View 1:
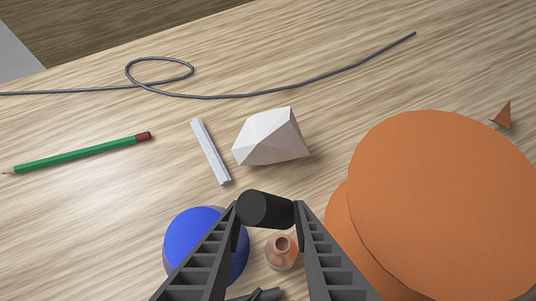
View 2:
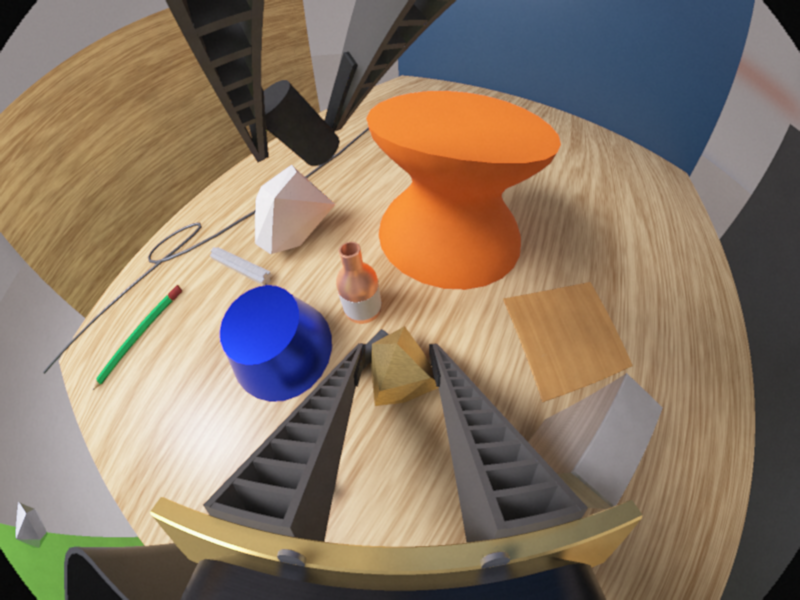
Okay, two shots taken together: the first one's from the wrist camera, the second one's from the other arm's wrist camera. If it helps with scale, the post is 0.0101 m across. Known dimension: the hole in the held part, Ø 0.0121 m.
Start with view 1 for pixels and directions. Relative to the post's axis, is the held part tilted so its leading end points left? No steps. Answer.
No
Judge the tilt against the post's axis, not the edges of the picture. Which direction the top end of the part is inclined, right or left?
It is inclined to the left.
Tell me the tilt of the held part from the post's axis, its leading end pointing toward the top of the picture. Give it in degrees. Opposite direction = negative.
8
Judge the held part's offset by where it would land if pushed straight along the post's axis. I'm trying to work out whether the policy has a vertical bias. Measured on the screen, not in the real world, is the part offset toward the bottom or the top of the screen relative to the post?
Top
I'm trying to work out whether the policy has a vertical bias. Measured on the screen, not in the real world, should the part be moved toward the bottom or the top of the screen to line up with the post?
Bottom
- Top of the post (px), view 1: (282, 243)
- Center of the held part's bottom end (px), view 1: (283, 214)
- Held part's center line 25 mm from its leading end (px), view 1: (256, 208)
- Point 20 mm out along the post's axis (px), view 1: (283, 237)
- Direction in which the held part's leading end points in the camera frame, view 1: [0.48, 0.25, 0.84]
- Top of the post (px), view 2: (349, 249)
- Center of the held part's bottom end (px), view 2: (322, 149)
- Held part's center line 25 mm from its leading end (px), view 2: (278, 107)
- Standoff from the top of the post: 48.4 mm
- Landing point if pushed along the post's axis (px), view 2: (343, 243)
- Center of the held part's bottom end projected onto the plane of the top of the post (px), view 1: (281, 235)
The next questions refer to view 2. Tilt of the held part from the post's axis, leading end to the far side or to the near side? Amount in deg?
Far side, 19 degrees
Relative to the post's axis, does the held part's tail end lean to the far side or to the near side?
Near side
